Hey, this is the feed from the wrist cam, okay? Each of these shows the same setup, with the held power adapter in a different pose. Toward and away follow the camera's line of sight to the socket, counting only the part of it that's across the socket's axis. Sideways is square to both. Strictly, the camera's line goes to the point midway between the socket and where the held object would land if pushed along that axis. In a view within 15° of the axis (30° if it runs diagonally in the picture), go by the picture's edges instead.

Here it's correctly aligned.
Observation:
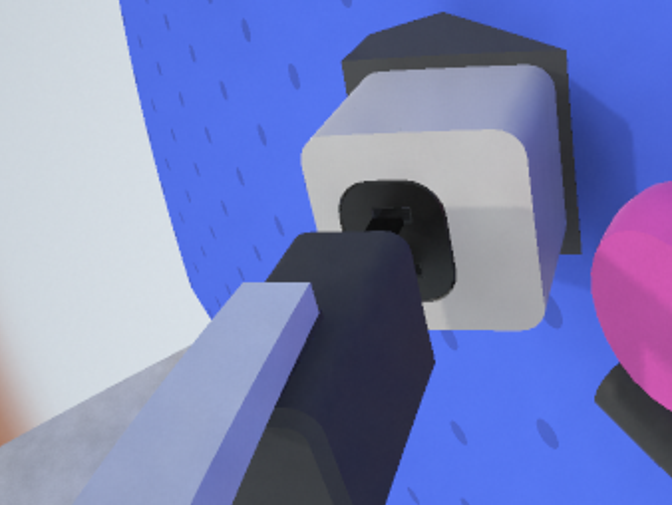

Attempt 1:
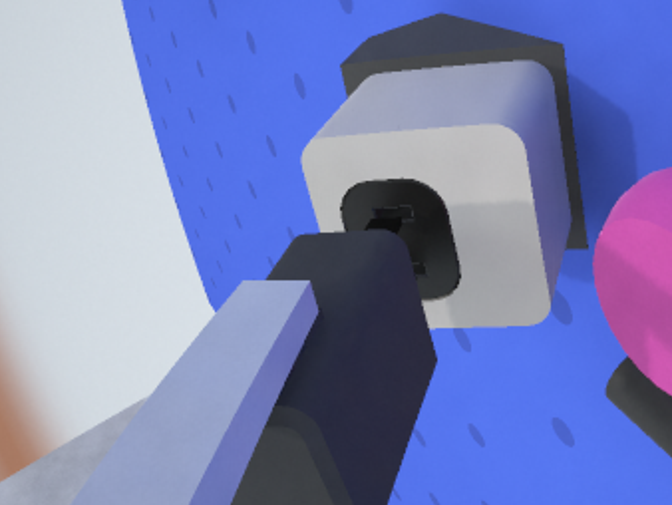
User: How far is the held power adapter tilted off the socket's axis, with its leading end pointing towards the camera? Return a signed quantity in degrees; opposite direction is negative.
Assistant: 0
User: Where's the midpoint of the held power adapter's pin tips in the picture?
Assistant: [394, 248]
